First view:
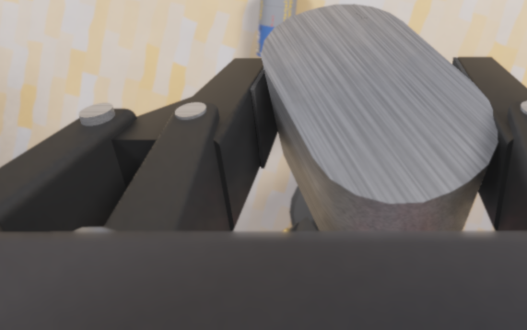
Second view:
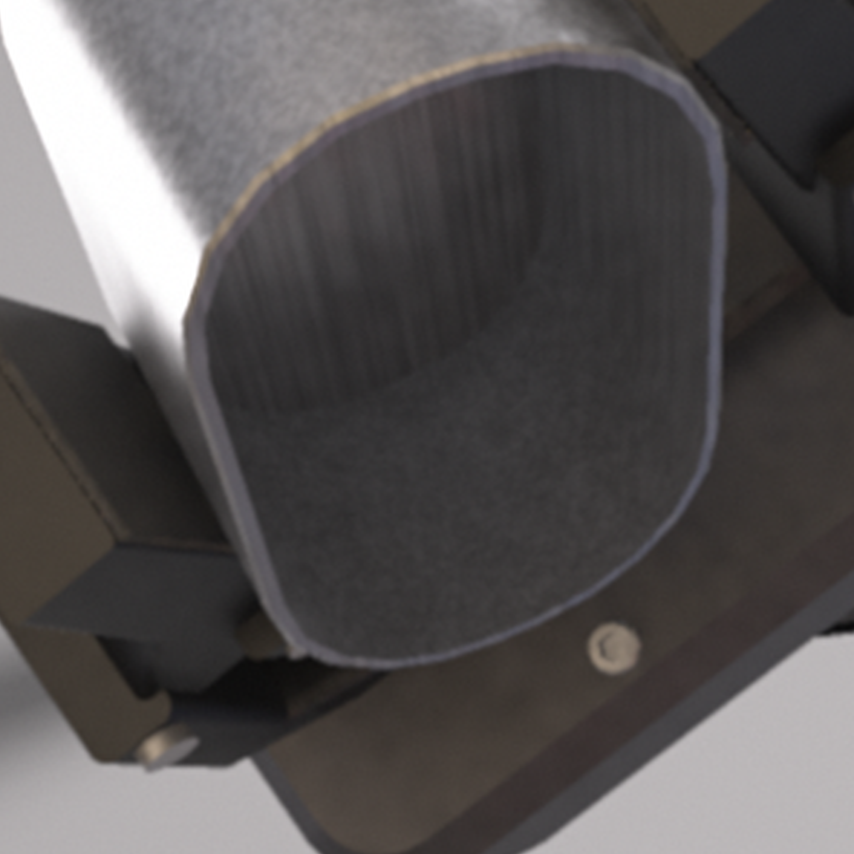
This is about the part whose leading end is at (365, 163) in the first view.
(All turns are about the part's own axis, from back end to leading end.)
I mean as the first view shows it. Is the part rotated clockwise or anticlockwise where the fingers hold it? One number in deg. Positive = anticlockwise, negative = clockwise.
+30
